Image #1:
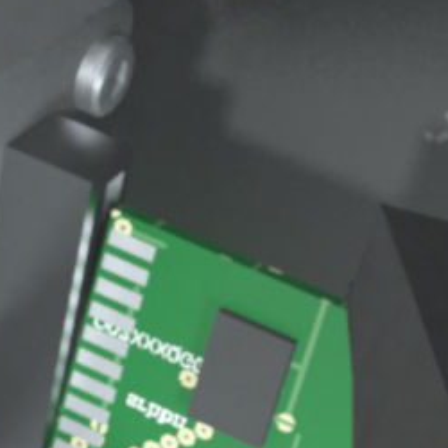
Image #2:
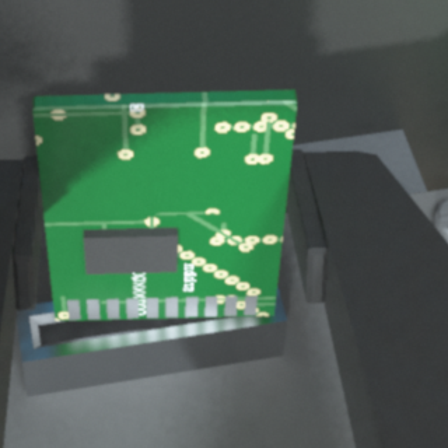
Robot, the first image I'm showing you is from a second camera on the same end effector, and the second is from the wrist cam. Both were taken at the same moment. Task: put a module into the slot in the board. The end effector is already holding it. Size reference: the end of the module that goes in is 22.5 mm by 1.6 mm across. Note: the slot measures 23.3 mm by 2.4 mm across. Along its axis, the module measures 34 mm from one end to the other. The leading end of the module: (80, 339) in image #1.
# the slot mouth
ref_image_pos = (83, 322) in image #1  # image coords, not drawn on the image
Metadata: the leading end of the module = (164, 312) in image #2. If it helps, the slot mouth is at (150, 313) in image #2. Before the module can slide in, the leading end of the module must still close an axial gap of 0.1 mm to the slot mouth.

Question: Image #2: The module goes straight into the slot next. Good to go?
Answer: No. Roll the module 9° counterclockwise, as seen from its tail end. Shift the module 1.4 mm left. Then slide it straight in.
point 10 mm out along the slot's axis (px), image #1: (202, 376)
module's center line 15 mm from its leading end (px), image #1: (260, 421)
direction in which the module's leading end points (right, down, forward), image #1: [-0.90, -0.39, 0.22]
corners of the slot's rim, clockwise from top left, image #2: (37, 321), (257, 287), (263, 306), (40, 341)
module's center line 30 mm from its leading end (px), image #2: (164, 125)
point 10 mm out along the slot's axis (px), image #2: (149, 258)
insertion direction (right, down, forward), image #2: [0.02, 0.68, 0.73]
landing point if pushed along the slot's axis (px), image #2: (164, 313)
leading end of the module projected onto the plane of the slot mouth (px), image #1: (79, 339)
